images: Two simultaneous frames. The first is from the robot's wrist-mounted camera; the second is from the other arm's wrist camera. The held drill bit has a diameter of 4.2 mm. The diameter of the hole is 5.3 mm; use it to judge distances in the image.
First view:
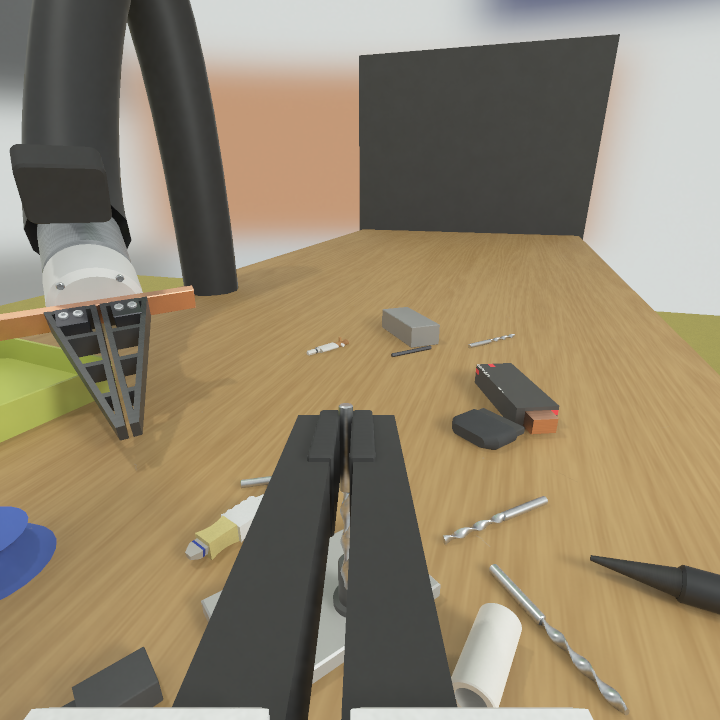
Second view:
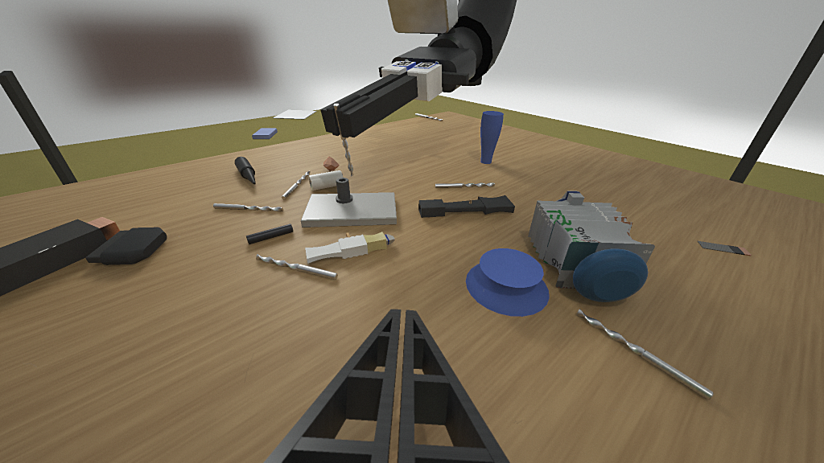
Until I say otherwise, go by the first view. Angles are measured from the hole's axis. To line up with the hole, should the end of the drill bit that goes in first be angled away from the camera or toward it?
away
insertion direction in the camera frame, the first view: [0.00, 0.92, 0.39]
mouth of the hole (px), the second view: (342, 180)
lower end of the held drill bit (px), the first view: (347, 585)
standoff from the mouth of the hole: 0.9 mm
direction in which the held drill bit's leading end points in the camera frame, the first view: [0.00, 0.97, 0.23]
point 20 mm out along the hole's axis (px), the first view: (352, 514)
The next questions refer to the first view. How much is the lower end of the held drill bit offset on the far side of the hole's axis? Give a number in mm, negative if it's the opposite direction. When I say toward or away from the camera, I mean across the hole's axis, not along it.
-10.6
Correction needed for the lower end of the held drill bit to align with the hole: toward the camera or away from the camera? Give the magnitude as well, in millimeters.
away, 10.6 mm
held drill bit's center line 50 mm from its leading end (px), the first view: (346, 437)
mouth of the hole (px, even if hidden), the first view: (353, 561)
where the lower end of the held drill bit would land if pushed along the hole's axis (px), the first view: (347, 587)
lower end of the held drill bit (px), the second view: (352, 175)
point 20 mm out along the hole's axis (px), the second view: (339, 156)
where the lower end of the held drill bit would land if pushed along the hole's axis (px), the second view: (352, 176)
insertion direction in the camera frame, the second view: [-0.02, 0.85, 0.53]
